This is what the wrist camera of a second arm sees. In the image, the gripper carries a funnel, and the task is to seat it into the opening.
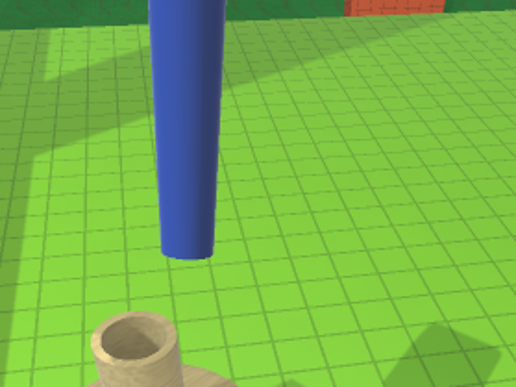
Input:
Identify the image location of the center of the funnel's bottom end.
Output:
(187,252)

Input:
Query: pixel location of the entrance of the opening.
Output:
(134,337)

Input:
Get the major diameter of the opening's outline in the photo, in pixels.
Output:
67

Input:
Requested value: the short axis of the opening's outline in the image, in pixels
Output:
43

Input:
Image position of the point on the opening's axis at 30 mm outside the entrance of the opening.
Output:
(107,209)

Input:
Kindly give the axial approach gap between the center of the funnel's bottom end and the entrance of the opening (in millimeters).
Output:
19.9

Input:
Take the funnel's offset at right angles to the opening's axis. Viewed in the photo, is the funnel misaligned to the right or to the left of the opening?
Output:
Right

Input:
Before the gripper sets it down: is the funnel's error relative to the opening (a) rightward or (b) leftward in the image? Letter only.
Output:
a

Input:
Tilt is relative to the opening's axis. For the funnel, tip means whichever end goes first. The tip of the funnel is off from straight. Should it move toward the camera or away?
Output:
away

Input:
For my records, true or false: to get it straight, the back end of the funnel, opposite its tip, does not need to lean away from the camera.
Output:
True

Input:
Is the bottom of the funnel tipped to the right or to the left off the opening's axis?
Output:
left

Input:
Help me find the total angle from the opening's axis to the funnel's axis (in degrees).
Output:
18.4
